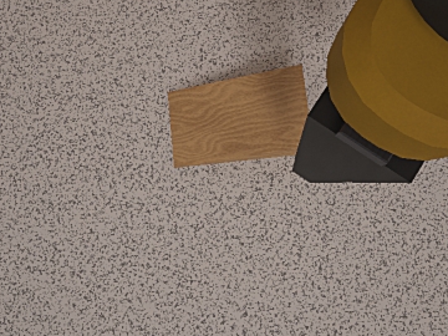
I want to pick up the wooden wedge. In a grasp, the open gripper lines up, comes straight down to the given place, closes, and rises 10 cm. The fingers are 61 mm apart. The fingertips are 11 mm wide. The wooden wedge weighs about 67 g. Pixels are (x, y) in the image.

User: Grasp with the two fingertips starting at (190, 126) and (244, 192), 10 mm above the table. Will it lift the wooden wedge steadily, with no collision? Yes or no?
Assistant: No
